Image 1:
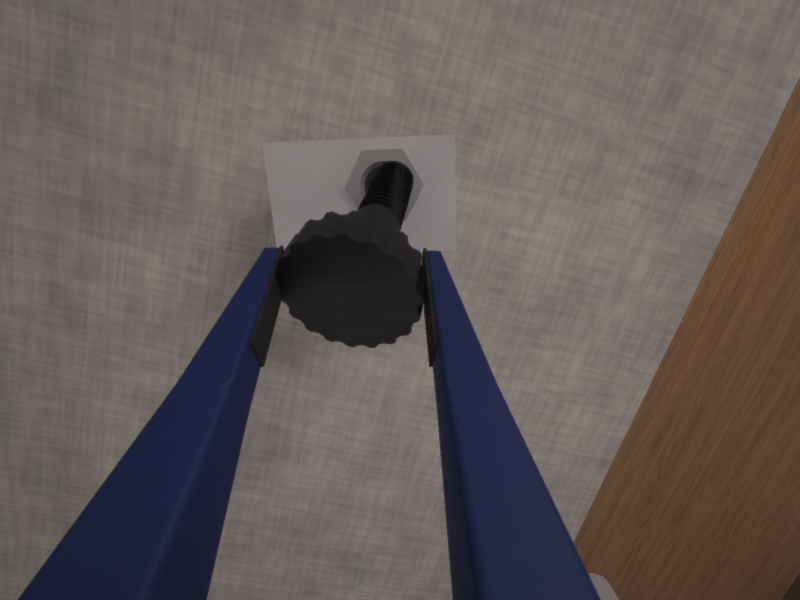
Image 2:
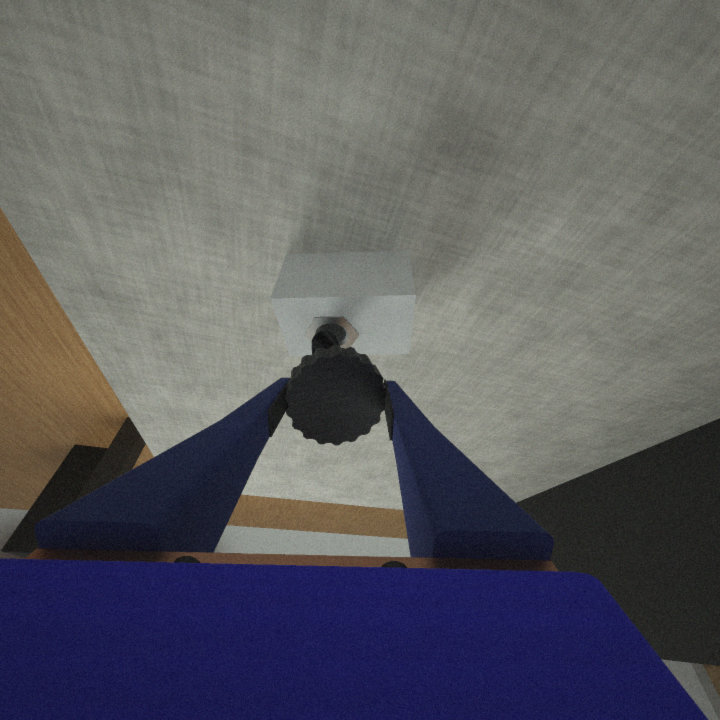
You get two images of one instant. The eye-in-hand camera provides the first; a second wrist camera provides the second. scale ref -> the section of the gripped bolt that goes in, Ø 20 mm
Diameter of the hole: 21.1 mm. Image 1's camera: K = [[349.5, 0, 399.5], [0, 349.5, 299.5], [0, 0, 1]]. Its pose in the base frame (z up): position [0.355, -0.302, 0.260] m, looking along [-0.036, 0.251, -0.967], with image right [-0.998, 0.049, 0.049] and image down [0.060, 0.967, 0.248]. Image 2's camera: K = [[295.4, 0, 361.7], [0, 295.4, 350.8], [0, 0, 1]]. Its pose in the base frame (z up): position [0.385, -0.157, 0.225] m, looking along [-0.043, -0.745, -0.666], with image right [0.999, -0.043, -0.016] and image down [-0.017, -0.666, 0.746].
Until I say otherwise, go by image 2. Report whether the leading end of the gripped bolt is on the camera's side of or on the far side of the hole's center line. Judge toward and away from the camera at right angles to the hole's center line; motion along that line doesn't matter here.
Far side
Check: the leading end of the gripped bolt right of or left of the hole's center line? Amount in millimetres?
5 mm left
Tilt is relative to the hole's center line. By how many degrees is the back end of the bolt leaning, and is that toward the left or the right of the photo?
6.8°, toward the right.
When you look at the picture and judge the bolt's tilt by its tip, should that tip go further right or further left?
The tip should go further right.
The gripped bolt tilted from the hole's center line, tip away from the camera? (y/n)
Yes
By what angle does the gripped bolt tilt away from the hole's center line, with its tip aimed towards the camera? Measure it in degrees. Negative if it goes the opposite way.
-29.9
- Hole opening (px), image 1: (384, 186)
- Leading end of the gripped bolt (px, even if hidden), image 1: (395, 179)
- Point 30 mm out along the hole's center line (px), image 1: (384, 182)
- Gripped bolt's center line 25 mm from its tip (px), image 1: (385, 202)
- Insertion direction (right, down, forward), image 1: [-0.05, -0.25, 0.97]
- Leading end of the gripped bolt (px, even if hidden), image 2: (324, 342)
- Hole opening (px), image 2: (331, 335)
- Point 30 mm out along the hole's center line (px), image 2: (328, 366)
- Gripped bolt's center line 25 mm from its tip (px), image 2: (327, 354)
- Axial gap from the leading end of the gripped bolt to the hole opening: 5 mm
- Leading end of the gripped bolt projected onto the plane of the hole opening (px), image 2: (325, 338)
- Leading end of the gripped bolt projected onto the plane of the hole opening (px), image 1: (394, 180)
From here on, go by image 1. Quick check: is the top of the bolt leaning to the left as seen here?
Yes.
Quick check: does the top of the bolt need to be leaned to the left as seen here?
No.
